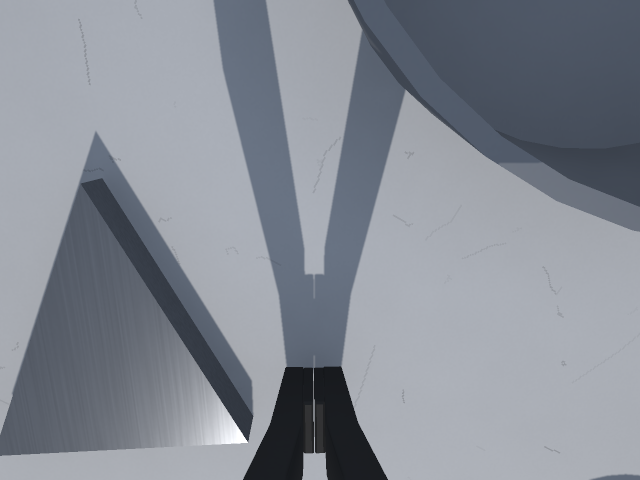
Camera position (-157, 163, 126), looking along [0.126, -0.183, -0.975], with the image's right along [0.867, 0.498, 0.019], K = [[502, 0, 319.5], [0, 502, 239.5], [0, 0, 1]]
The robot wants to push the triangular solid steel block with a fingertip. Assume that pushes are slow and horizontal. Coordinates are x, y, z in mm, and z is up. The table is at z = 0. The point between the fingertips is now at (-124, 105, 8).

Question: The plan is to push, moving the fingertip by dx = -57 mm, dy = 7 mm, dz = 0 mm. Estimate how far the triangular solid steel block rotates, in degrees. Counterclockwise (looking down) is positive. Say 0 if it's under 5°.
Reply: 16
